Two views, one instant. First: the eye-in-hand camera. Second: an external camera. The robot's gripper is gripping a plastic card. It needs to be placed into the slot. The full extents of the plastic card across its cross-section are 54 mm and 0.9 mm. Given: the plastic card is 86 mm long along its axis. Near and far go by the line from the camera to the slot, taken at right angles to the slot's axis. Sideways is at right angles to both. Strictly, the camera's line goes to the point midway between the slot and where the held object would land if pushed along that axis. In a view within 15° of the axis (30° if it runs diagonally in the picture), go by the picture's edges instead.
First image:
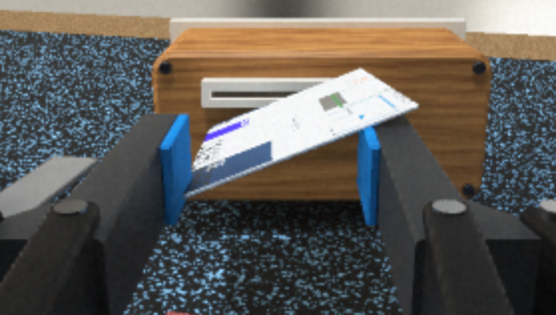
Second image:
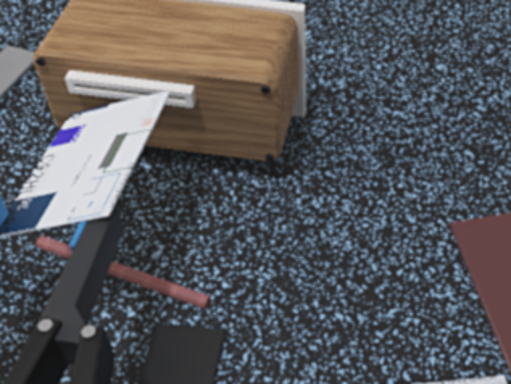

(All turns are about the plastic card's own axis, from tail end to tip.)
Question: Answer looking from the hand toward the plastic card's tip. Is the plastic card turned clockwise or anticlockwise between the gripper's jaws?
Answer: Anticlockwise

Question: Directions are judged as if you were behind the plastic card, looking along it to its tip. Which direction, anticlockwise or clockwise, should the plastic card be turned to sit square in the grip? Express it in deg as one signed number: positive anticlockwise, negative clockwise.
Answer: -21

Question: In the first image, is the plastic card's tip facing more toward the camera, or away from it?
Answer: Away

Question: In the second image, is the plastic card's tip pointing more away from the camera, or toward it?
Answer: Away

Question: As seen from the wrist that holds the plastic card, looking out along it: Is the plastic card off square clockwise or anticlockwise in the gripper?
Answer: Anticlockwise

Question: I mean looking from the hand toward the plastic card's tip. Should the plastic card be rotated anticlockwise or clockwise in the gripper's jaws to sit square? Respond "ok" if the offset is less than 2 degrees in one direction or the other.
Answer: Clockwise
